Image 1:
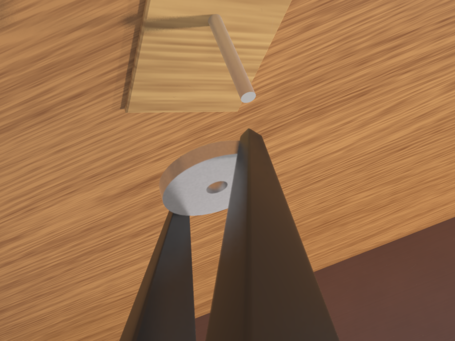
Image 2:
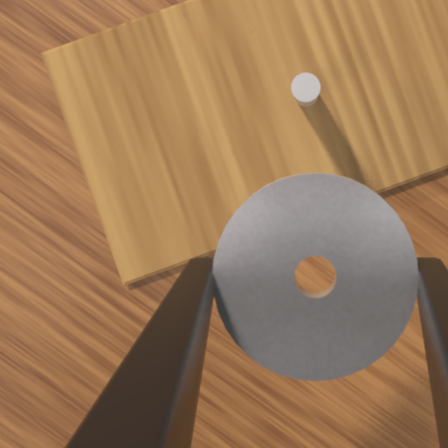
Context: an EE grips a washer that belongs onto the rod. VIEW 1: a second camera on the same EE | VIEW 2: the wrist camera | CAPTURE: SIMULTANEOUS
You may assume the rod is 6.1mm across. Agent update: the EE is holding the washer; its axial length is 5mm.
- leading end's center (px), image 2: (315, 271)
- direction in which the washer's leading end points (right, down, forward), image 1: [-0.31, -0.81, 0.49]
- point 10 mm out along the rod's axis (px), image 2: (305, 85)
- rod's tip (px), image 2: (305, 87)
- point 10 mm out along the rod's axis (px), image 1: (256, 116)
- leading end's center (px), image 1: (212, 173)
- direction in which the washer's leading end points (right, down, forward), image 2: [0.00, 0.02, 1.00]
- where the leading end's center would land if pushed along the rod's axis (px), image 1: (179, 78)

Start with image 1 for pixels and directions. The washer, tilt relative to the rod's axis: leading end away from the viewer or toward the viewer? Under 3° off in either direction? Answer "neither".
neither

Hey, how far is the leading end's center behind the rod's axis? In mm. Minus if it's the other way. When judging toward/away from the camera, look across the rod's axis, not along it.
-23.8
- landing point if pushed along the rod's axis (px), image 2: (313, 238)
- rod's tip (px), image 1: (248, 97)
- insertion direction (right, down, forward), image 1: [-0.30, -0.82, 0.49]
